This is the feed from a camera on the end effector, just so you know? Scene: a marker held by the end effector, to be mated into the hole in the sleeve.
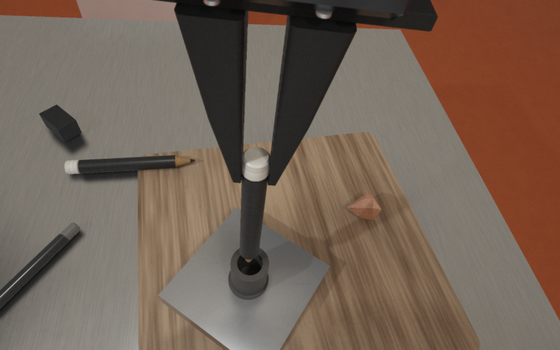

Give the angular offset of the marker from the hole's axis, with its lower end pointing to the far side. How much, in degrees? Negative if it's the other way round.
0
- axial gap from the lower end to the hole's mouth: 1.4 mm
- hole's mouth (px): (249, 263)
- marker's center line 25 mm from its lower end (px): (249, 248)
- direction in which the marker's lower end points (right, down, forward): [-0.11, 0.60, 0.79]
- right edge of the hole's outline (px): (262, 263)
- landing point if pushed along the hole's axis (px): (248, 262)
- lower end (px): (248, 262)
